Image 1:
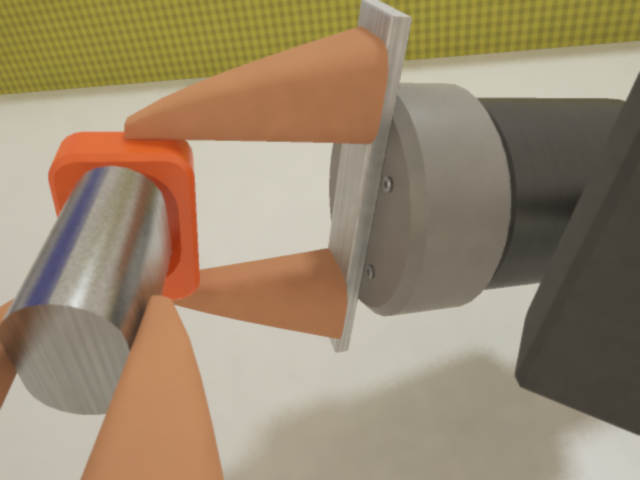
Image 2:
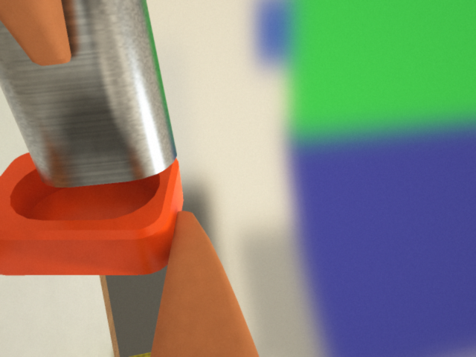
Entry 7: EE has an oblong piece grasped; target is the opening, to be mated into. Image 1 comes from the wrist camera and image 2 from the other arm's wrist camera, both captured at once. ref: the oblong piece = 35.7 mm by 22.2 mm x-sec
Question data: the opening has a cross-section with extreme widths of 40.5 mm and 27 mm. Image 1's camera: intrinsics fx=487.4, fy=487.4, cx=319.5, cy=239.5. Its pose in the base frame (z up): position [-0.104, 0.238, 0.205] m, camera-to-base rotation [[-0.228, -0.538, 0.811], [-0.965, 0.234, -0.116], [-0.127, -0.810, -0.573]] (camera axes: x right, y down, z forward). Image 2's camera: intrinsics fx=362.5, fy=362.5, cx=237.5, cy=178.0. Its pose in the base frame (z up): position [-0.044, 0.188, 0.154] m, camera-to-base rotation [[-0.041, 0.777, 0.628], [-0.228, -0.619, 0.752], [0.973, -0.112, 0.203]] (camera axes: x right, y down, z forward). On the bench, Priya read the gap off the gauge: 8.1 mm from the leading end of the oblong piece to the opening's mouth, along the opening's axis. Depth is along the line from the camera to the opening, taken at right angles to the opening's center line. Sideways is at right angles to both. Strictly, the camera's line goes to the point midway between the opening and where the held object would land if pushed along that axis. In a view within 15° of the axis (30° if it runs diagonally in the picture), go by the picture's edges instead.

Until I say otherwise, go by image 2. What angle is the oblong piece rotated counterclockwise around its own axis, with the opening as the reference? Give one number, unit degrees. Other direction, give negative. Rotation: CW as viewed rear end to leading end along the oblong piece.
+3
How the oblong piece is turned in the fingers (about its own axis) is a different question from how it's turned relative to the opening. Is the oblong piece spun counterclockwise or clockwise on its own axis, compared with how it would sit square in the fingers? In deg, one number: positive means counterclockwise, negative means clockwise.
-1
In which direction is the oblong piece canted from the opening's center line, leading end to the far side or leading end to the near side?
Near side
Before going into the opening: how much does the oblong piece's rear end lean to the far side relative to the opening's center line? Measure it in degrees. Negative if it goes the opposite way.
+10
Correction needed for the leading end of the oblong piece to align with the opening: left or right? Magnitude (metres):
Left, 0.0075 m
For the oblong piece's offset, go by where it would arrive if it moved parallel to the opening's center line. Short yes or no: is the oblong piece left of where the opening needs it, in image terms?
No
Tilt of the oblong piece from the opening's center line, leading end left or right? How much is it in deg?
Right, 1°
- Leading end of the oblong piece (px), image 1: [125, 224]
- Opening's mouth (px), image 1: [131, 232]
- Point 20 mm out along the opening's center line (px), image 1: [125, 276]
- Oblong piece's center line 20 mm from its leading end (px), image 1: [106, 277]
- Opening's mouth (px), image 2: [87, 185]
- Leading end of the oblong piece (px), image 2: [110, 162]
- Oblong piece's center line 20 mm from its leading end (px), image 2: [87, 89]
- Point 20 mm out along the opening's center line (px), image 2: [66, 123]
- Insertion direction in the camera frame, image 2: [0.00, 0.77, 0.64]
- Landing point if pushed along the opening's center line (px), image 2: [117, 185]
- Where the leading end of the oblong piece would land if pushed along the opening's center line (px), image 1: [127, 208]
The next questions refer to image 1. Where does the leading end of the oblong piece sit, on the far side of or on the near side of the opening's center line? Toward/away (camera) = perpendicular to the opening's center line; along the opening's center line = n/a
Near side
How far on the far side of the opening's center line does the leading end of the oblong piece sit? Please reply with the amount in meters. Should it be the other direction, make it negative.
-0.0081
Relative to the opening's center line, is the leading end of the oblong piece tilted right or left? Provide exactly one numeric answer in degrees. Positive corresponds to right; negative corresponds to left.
+7
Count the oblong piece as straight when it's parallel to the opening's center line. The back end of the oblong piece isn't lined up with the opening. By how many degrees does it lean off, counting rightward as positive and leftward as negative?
-7°
